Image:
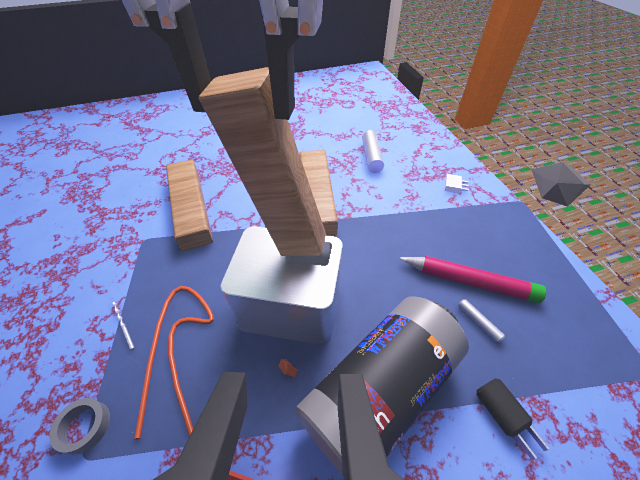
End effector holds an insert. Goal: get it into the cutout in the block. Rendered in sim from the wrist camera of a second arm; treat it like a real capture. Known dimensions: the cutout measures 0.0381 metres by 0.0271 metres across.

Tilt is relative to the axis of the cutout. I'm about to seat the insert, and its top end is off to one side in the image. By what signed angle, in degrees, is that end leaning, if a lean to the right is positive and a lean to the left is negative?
-13°

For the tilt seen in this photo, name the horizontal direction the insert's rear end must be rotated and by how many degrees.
Right, 13°

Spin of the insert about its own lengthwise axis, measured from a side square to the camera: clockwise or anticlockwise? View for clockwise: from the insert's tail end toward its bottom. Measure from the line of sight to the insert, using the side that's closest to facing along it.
Clockwise

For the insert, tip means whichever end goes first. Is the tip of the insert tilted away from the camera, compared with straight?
No

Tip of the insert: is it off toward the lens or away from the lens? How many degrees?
Toward the lens, 3°
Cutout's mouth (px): (309,251)
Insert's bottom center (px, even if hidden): (303,244)
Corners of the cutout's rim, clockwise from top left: (291,236), (333,242), (328,266), (284,260)
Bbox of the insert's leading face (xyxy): [280, 233, 325, 256]
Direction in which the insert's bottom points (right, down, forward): [0.24, 0.65, 0.72]
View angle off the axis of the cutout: 38°
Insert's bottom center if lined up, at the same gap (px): (308,242)
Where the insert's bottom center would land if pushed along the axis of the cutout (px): (304,253)
